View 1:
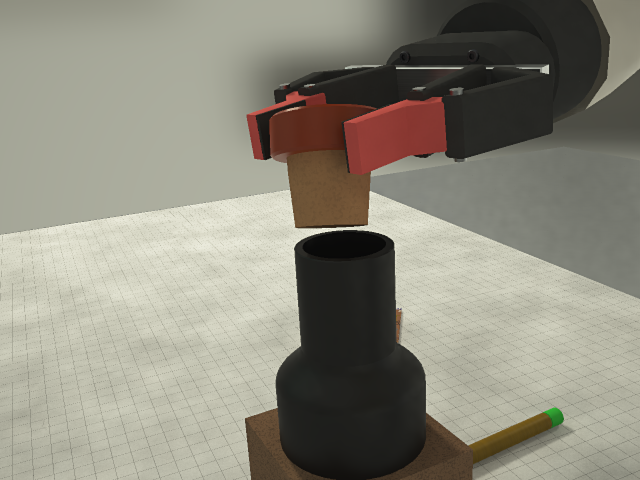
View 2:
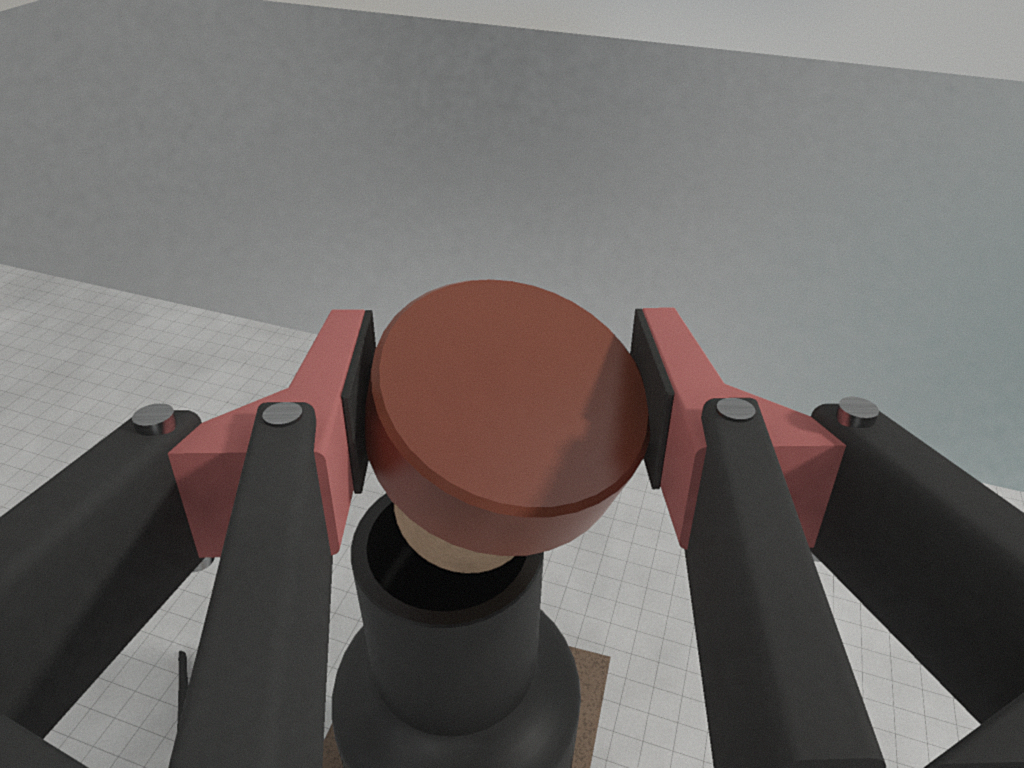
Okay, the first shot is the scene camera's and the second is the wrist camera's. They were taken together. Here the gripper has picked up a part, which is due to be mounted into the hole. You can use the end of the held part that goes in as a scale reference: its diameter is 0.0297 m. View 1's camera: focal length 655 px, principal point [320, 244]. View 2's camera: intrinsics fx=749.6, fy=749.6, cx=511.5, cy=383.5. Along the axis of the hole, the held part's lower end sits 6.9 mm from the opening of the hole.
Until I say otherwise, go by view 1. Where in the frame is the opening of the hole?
[344, 244]

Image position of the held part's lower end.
[331, 226]

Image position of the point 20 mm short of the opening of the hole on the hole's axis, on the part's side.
[341, 190]

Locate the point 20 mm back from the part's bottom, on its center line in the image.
[329, 170]

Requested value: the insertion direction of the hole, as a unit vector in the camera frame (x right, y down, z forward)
[0.05, 0.95, 0.31]

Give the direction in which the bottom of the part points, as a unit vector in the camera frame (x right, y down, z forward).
[0.04, 1.00, -0.02]

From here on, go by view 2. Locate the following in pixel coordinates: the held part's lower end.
[464, 505]

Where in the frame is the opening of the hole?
[447, 541]

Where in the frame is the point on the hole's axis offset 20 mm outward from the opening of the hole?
[443, 466]

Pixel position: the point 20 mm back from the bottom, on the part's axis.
[488, 450]

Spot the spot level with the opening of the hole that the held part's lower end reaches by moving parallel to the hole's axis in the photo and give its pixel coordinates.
[465, 529]

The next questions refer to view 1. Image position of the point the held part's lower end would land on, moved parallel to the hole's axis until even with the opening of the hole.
[332, 244]

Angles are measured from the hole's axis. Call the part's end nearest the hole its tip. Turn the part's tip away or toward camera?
away

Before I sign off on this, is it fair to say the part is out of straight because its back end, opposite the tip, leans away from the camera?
Yes

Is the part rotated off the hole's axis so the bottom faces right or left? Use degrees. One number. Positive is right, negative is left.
-1

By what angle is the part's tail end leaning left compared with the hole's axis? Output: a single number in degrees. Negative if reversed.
-1

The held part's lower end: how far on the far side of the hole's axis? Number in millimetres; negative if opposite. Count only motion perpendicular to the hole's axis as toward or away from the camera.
+0.4

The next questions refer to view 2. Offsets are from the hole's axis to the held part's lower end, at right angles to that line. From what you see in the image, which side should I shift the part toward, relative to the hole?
The left

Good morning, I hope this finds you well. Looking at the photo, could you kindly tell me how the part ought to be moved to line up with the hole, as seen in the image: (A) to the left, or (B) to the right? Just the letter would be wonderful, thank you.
A
